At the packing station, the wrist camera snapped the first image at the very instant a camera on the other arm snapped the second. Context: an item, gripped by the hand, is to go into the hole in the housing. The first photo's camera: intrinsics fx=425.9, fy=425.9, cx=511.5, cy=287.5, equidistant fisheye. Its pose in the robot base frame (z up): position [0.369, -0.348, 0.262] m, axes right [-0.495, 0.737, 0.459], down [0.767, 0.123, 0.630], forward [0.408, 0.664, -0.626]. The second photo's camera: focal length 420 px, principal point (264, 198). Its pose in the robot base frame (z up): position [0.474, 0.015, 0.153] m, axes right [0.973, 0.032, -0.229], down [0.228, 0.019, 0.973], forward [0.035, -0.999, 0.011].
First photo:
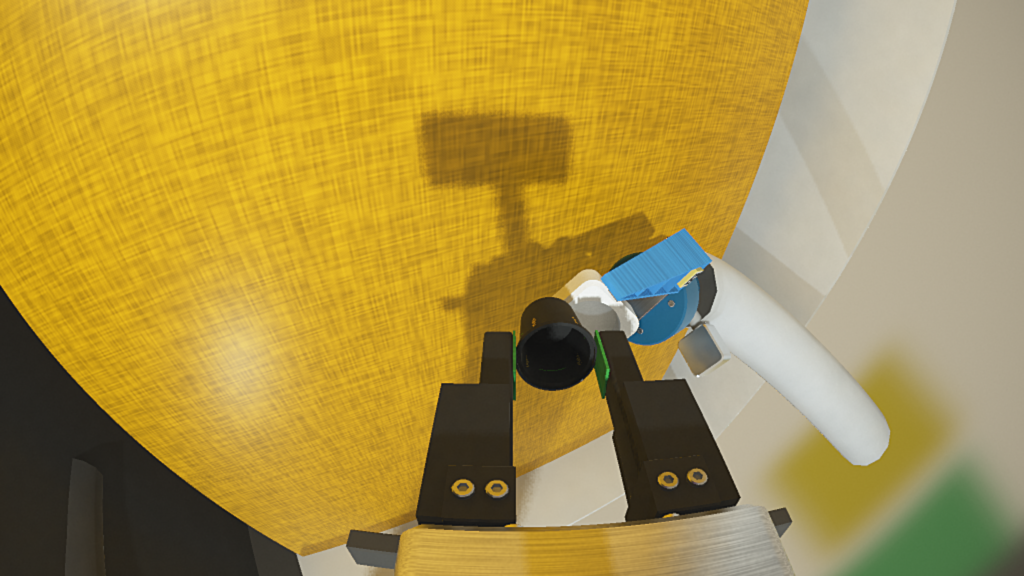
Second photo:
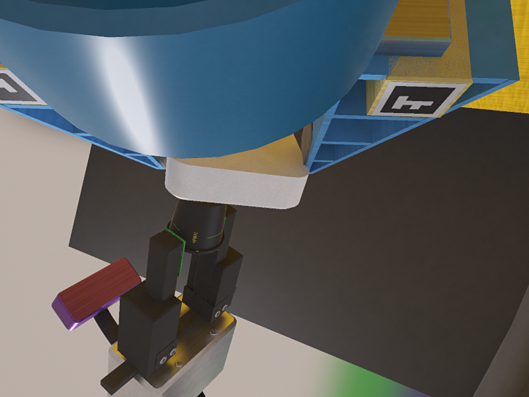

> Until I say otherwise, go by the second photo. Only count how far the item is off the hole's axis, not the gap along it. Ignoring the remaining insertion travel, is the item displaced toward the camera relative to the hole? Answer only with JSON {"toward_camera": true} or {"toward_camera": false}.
{"toward_camera": false}
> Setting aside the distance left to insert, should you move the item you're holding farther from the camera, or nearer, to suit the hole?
Nearer
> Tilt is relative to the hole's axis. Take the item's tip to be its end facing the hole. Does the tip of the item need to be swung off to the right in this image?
No.
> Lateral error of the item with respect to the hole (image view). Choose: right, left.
Left
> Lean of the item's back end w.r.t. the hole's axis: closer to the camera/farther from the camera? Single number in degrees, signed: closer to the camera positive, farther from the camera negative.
1
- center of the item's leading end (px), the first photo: (548, 321)
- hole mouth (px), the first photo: (587, 330)
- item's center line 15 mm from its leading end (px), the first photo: (552, 339)
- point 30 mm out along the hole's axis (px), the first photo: (596, 362)
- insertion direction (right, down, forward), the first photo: [0.00, -0.45, 0.89]
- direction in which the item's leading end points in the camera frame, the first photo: [-0.04, -0.44, 0.90]
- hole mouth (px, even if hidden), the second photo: (227, 174)
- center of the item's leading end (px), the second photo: (205, 192)
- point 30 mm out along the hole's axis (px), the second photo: (215, 230)
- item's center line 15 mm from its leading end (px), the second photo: (199, 215)
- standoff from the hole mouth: 36.9 mm
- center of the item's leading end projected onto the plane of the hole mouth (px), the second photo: (216, 130)
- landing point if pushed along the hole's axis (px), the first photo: (542, 284)
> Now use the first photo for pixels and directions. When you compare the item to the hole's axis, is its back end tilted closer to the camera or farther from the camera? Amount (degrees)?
0 degrees
